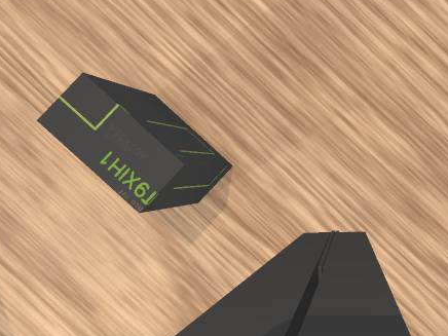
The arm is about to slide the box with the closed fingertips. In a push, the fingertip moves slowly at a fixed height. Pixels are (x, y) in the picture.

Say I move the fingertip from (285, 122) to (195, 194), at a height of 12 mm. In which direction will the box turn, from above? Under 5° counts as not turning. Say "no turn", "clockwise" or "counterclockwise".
clockwise
